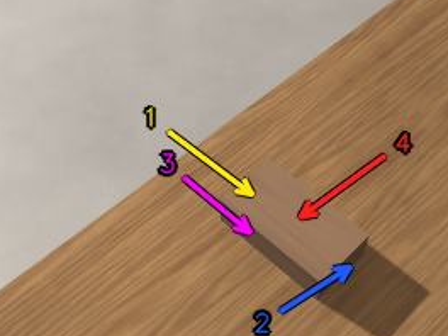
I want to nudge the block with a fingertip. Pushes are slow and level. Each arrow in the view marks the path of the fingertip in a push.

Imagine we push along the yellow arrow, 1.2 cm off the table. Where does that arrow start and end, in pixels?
From (169, 132) to (251, 194)

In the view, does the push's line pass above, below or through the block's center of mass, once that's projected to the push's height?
Through it

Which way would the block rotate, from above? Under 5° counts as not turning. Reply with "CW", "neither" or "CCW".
neither
